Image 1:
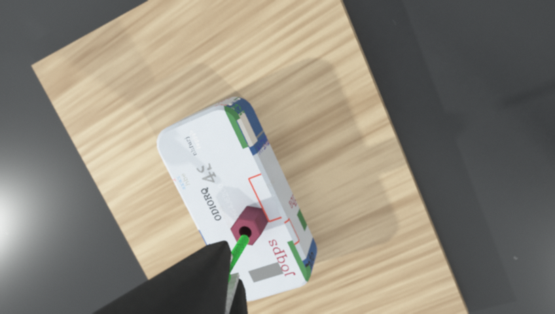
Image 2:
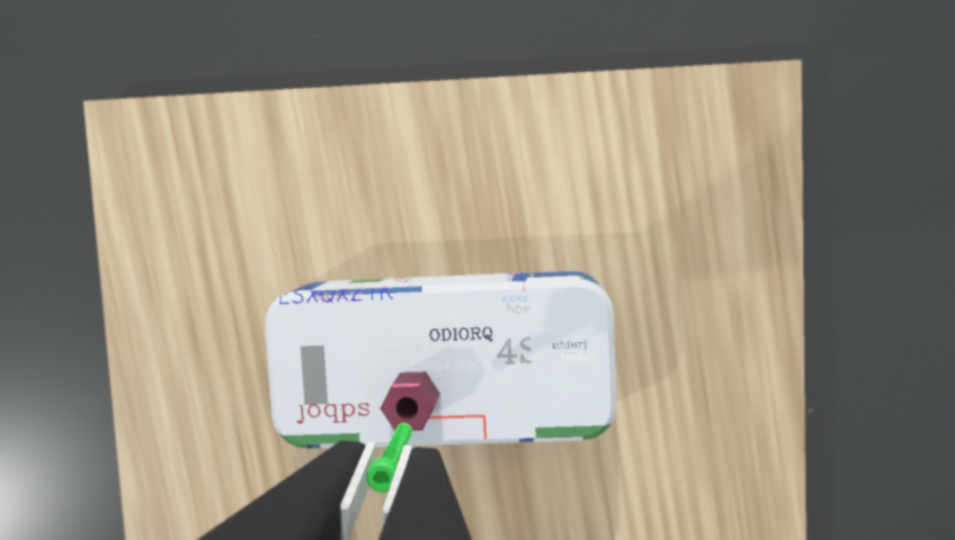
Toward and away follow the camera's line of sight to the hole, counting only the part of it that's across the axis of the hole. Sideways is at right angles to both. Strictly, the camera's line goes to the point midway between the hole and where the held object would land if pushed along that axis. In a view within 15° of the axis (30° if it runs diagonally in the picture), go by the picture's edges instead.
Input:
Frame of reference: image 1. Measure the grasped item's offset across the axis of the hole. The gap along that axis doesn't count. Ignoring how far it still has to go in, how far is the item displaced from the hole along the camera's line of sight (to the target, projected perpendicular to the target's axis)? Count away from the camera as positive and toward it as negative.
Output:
-2 mm
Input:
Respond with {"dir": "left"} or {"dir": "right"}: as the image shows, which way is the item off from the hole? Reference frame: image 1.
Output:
{"dir": "right"}
